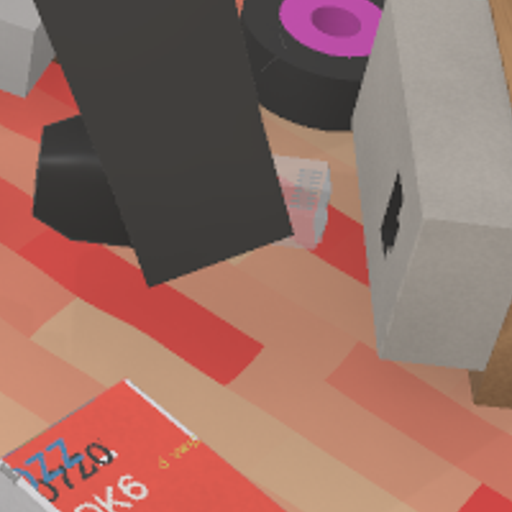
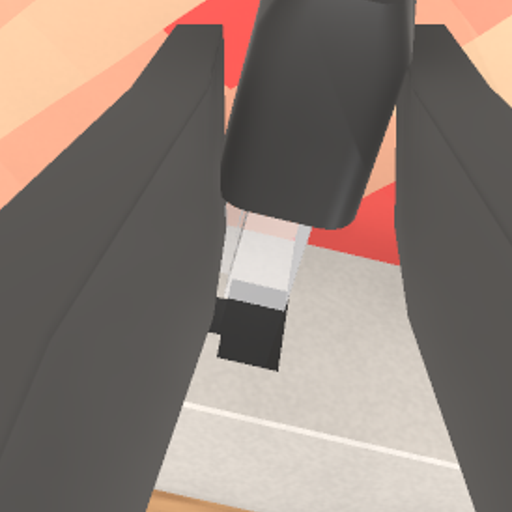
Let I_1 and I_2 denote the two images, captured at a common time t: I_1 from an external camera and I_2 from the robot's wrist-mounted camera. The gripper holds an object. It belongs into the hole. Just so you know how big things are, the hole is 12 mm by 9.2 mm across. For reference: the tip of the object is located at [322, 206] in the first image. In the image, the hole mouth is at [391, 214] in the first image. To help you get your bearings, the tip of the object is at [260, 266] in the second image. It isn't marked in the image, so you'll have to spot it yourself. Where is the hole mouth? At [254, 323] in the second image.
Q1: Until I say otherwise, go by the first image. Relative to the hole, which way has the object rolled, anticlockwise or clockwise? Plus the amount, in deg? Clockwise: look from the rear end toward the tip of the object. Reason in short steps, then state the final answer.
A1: Across its tip, its midline runs from [314, 235] to [330, 176]
Matched to the hole, that would run from [314, 235] to [330, 176]
So it's rolled about 0°
=> 0 degrees
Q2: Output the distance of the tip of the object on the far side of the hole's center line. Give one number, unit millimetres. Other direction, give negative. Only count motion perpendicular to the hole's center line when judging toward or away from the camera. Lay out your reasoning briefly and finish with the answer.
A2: The first image: tip at [322, 206], hole at [391, 214]
The second image: tip at [260, 266], hole at [254, 323]
Let g be the gap along the axis, d the offset away from the first image's camera, and s the offset downward in the first image
s ≈ 0.0 mm
In the first image it looks 10.1 mm out along the axis: 0.98 g + 0.22 d = 10.1
In the second image it looks -1.2 mm across the axis (right is positive): 0.69 d - 0.72 s = -1.2
Solving: g = 10.7 mm, d = -1.7 mm
=> -1.7
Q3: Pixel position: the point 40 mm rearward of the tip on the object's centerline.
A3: [51, 172]
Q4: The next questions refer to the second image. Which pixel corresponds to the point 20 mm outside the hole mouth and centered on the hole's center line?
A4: [292, 202]
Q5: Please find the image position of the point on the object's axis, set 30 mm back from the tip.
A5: [324, 58]
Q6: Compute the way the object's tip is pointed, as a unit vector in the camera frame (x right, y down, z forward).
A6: [-0.23, 0.75, 0.63]
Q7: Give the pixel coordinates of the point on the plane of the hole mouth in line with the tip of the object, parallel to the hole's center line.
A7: [241, 329]
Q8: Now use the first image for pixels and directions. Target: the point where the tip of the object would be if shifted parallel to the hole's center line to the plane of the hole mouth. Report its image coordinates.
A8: [394, 214]
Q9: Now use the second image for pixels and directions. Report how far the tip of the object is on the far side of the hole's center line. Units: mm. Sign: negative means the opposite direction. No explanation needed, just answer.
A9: -1.3
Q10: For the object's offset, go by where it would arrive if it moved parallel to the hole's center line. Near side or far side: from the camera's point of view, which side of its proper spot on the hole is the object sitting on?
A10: Near side
